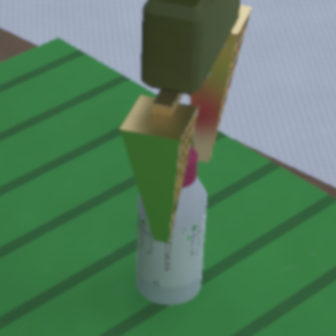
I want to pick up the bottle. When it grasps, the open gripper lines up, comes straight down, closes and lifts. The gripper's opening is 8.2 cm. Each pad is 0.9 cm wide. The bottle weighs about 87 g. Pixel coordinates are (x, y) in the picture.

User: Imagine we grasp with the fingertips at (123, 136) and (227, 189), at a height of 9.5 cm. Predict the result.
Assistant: It's held firmly, and lifts cleanly.
